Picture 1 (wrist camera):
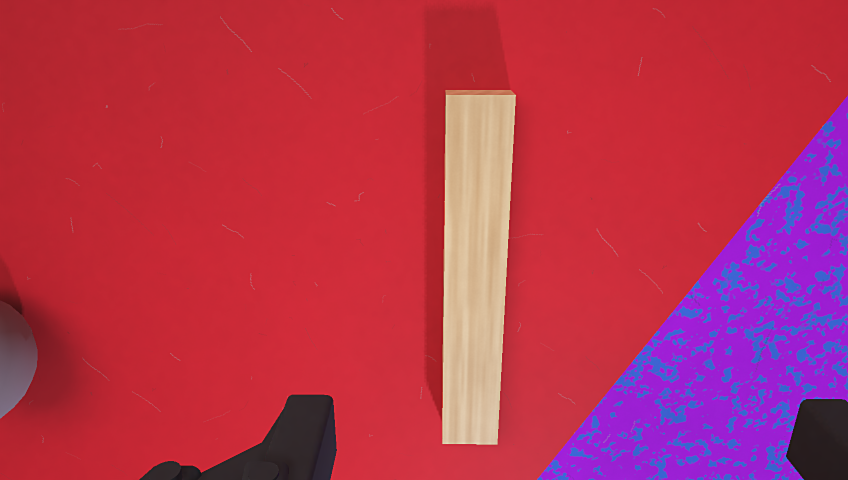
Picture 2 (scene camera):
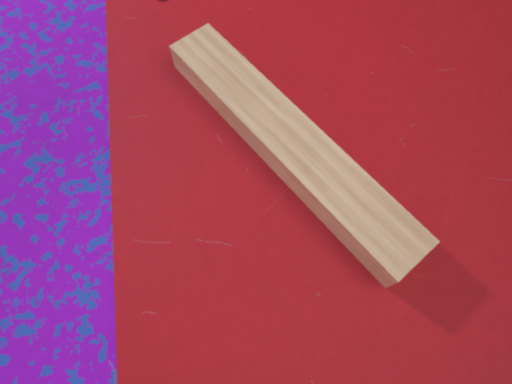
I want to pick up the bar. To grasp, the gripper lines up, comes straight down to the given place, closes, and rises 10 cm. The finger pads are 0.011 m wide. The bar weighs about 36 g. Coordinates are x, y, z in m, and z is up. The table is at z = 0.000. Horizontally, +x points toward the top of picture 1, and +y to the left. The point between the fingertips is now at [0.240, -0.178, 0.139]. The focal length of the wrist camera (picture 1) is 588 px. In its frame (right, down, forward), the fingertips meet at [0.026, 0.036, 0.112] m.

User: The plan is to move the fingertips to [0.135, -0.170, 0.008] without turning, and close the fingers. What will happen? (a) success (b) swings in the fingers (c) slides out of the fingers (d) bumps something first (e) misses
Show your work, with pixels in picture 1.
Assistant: Open fingertips: [373, 426] and [561, 428]
Their height above the table: 0.008 m
Way in: clear.
The fingers overlap it by 0.008 m from their tips.
Width at the pads: 0.024 m
Once gripped, the pads press on it head-on.
Weight: about 36 g
Center of mass: [473, 281], 0.075 m horizontally from the middle of where it's gripped
The pads can hold that.
Answer: a

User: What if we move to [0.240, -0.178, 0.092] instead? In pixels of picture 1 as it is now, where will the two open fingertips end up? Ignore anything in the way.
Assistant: [362, 310] and [691, 312]
